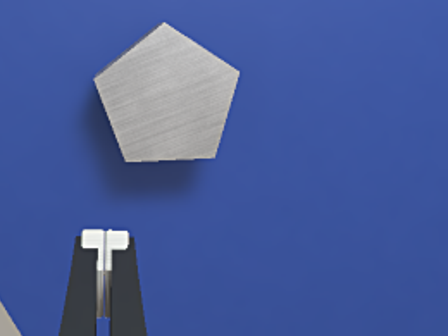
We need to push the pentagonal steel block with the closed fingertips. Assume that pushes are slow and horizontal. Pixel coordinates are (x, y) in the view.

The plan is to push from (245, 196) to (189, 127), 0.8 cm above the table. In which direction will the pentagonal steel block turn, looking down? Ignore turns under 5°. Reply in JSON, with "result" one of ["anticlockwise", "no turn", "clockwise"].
{"result": "no turn"}
